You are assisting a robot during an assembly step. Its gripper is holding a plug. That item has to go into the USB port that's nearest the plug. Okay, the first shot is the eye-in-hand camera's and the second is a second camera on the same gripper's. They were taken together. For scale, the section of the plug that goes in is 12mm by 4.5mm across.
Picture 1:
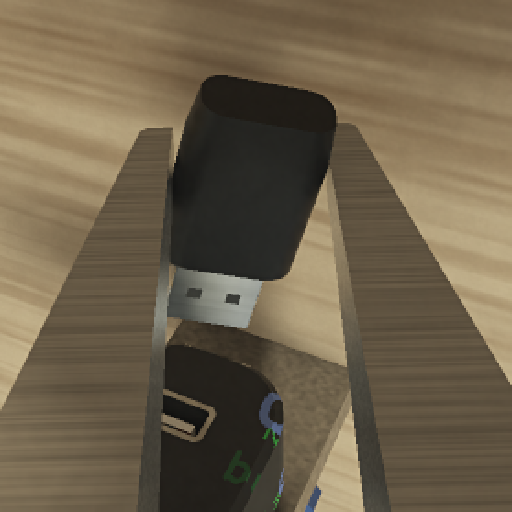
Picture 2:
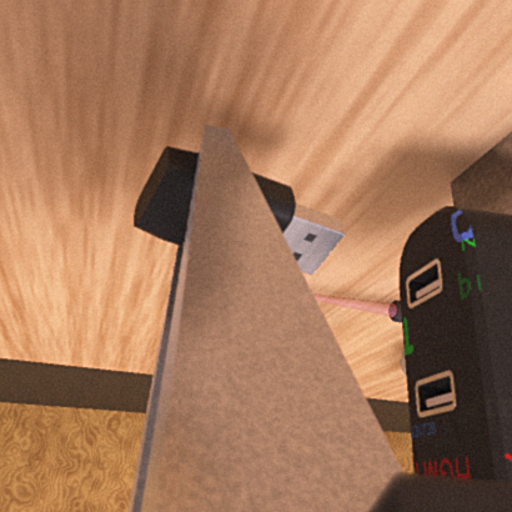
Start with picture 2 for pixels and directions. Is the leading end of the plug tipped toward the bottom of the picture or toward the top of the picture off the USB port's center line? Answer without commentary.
Down

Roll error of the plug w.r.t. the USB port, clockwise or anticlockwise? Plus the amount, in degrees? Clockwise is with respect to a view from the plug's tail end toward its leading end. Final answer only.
Anticlockwise, 26 degrees

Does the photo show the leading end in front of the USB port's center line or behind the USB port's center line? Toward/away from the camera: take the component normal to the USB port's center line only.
In front

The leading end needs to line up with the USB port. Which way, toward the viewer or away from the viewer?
Away

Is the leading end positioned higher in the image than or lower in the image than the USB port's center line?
Higher

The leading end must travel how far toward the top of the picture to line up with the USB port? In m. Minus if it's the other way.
-0.0046

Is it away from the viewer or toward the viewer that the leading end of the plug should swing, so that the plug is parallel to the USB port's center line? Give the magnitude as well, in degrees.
Toward, 10 degrees
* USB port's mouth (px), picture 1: (167, 410)
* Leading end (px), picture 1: (205, 311)
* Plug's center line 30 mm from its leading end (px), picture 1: (255, 147)
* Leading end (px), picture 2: (326, 247)
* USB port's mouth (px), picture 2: (423, 284)
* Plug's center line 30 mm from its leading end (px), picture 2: (185, 198)
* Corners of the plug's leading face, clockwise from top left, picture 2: (341, 218), (346, 234), (312, 276), (308, 259)
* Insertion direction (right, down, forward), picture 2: [0.98, 0.15, 0.11]
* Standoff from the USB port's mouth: 0.0228 m
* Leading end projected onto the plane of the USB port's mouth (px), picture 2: (438, 262)
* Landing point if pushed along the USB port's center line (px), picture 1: (211, 413)

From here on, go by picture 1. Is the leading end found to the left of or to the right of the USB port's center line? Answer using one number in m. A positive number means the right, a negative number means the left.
0.0067

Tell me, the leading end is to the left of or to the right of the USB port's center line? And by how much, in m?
Right, 0.0067 m
